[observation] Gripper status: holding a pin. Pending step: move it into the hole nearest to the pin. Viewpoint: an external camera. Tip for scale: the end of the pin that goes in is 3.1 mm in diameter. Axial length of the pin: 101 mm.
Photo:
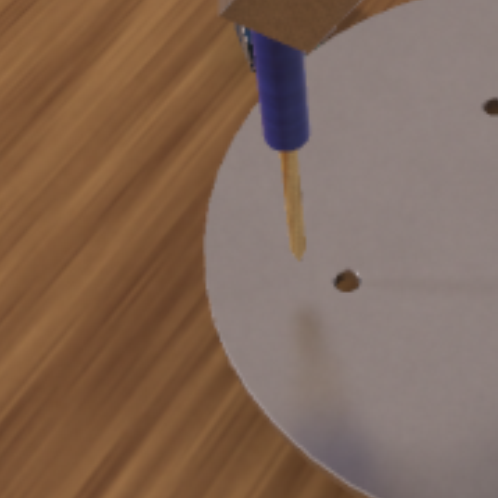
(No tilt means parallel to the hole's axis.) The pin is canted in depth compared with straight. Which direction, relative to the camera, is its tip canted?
Away from the camera

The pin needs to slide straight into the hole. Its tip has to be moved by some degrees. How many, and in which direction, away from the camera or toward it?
4.9 degrees, toward the camera.

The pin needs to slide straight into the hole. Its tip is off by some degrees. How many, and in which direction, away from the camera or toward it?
4.9 degrees, away from the camera.

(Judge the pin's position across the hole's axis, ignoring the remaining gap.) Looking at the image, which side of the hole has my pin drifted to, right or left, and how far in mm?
Left, 8.6 mm

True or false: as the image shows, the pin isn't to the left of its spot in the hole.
False

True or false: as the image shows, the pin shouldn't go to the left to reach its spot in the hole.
True
